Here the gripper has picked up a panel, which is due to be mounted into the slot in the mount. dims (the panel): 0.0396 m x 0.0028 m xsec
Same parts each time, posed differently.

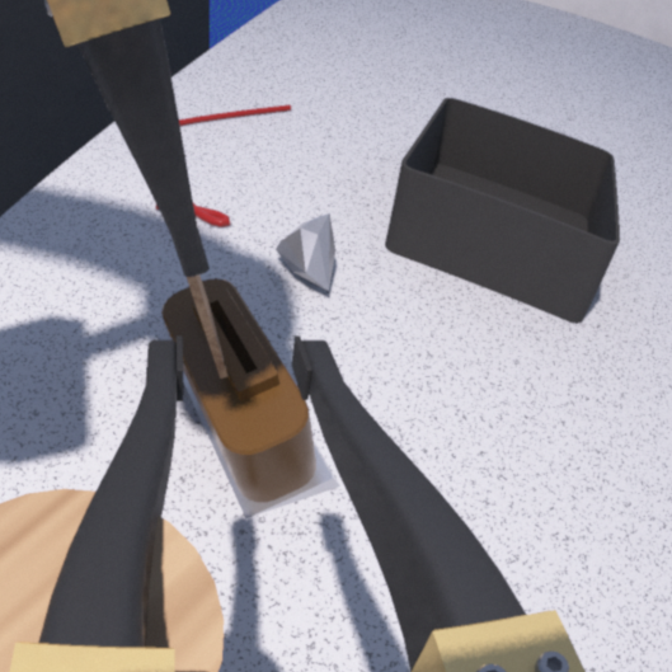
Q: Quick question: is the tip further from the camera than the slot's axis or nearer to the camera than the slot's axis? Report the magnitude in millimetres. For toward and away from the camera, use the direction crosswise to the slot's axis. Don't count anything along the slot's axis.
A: 0.5 mm nearer

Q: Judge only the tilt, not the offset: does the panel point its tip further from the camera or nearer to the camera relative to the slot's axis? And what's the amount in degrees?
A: 0°

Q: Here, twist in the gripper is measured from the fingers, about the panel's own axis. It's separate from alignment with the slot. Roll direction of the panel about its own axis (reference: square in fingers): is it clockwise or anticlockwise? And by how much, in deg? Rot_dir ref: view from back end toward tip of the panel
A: 0°

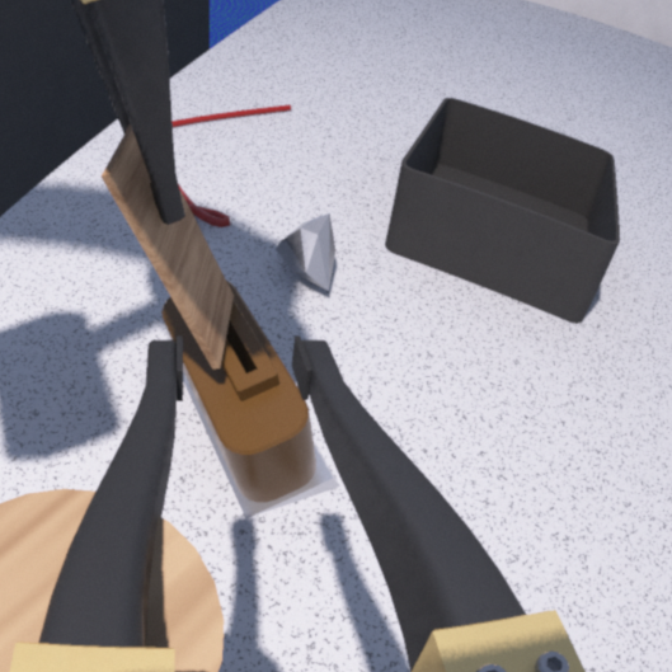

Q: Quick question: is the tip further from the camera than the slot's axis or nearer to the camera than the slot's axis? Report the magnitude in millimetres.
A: 0.4 mm nearer

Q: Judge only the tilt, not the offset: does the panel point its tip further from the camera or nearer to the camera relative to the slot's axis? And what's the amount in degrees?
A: 8° nearer

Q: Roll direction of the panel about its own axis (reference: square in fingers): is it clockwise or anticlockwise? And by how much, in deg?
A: 27° clockwise

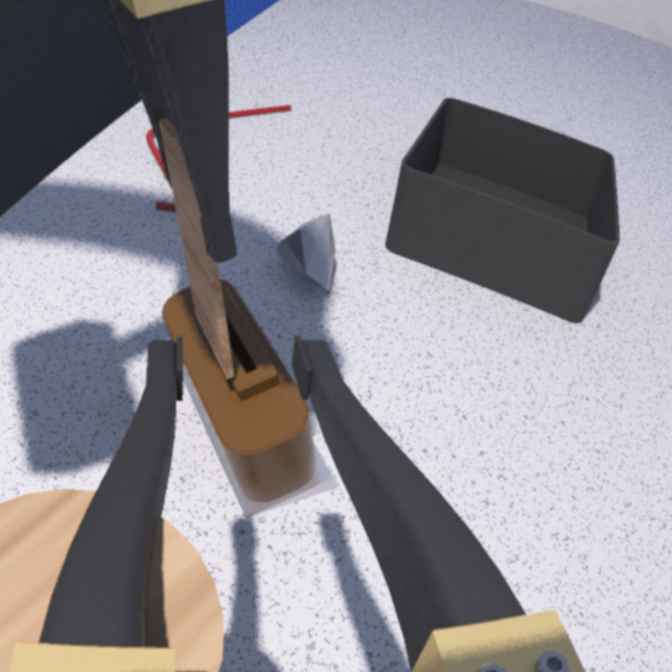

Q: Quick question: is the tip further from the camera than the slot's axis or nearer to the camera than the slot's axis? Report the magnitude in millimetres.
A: 3.7 mm nearer

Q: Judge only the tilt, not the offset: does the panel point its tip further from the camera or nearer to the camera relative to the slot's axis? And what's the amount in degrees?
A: 6° nearer

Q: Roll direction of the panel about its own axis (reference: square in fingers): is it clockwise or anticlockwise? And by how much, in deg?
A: 0°

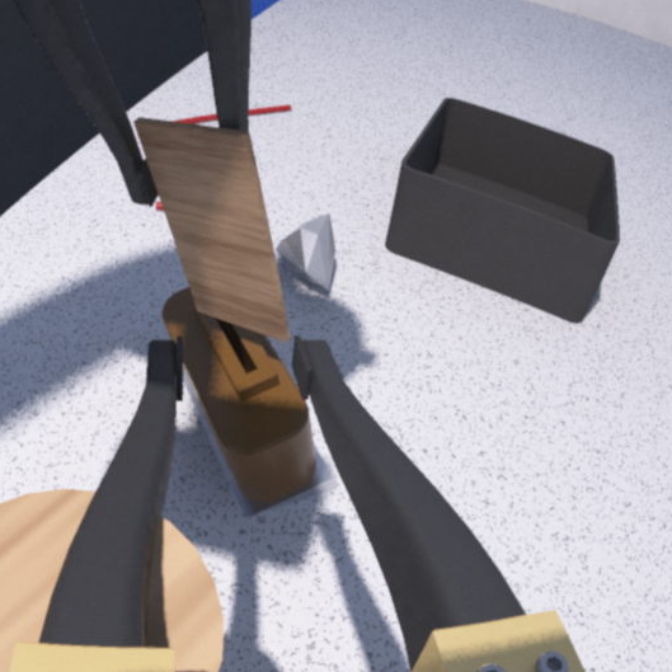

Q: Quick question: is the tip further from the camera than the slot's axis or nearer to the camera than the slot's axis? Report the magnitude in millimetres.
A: 5.0 mm nearer

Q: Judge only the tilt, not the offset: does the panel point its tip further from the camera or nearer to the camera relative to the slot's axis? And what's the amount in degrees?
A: 0°

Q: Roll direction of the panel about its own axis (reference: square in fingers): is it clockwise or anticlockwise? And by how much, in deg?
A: 18° clockwise

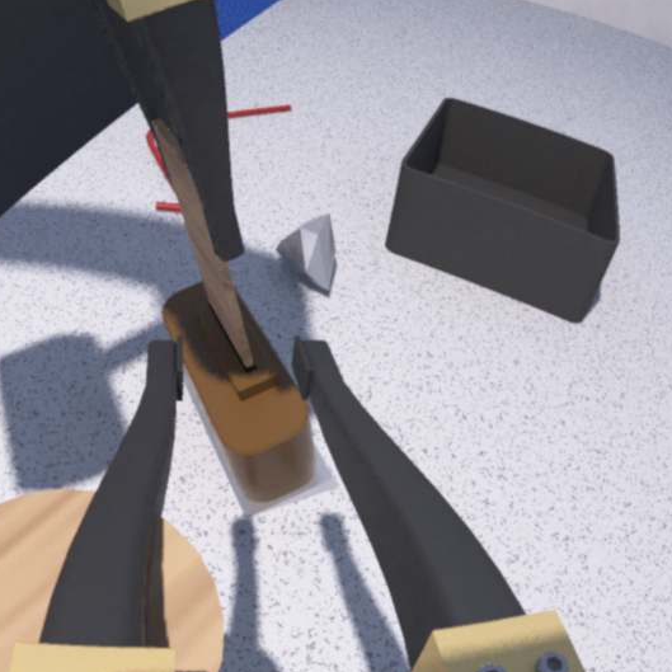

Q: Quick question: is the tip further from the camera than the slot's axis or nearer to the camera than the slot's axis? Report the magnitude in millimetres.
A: 0.0 mm

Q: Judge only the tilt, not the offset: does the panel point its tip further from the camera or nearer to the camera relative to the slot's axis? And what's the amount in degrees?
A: 0°

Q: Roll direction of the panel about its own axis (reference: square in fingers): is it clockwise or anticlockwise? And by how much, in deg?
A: 0°

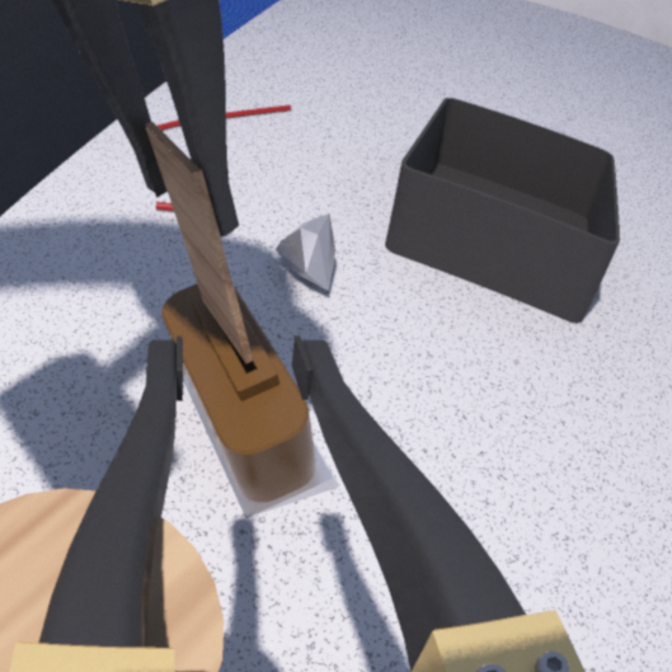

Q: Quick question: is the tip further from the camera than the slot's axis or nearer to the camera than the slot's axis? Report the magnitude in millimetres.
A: 3.1 mm further

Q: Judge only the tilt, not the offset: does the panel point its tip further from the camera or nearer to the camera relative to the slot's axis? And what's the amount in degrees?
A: 0°

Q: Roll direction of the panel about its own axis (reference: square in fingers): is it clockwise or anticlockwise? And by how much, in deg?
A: 13° clockwise

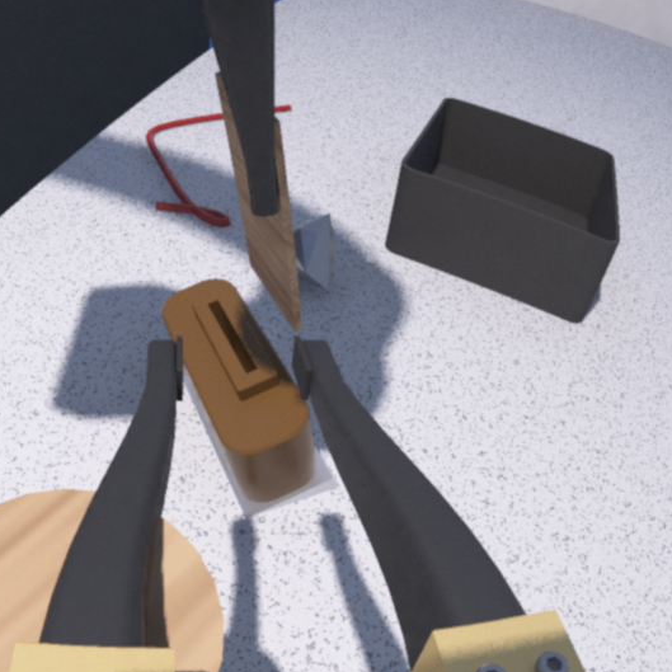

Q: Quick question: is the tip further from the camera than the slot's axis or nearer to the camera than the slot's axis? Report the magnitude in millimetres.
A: 2.8 mm further

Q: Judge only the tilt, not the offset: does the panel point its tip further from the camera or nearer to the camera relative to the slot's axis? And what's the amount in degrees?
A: 1° further

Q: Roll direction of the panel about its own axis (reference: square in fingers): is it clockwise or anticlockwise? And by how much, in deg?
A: 25° anticlockwise

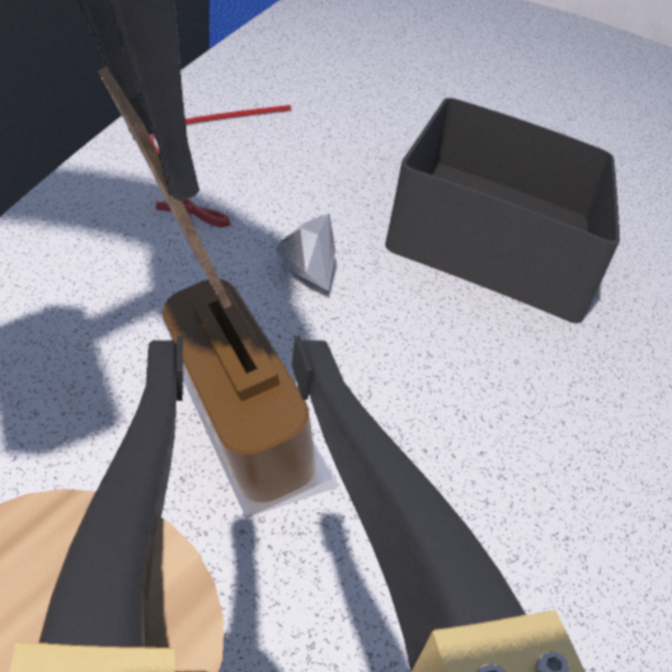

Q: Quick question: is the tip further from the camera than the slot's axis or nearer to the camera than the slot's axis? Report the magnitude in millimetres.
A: 13.7 mm further

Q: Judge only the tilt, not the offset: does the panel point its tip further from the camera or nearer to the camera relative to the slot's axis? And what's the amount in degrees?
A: 6° further

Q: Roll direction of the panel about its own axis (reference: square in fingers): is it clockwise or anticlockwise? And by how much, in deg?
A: 1° clockwise
